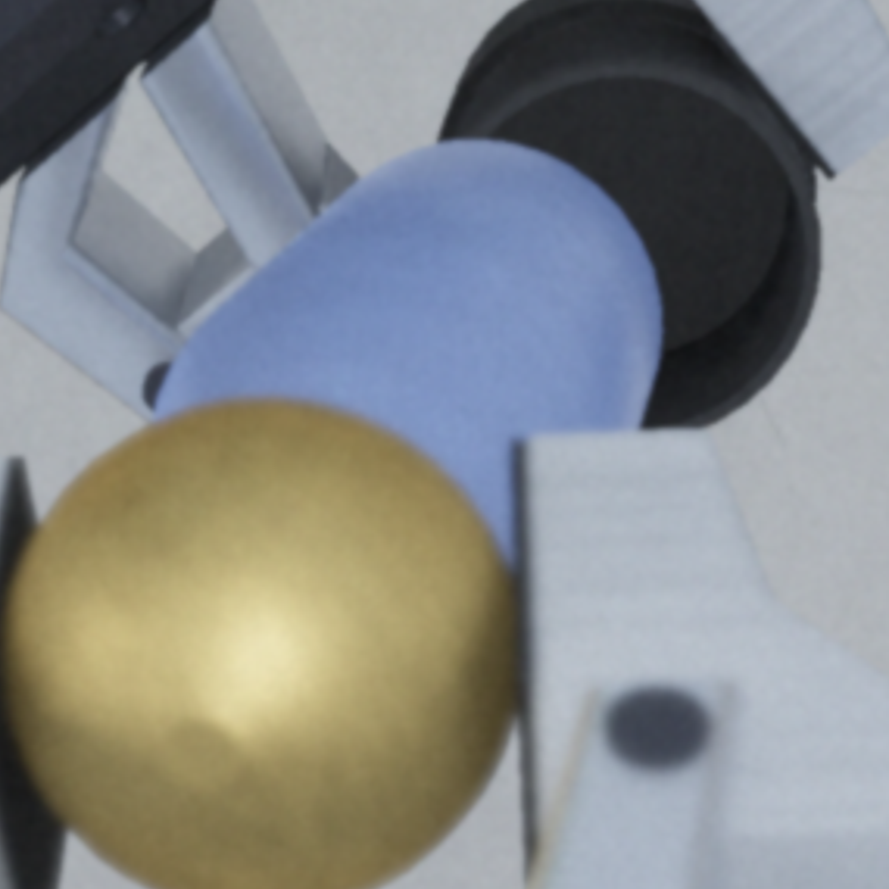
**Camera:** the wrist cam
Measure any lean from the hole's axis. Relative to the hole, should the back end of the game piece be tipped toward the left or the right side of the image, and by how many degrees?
Toward the right side, 5 degrees
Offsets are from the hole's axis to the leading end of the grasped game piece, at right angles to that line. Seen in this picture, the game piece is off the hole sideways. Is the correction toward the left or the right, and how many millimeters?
Toward the right, 10.8 mm
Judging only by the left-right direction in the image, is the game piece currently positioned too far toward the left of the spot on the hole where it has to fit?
Yes
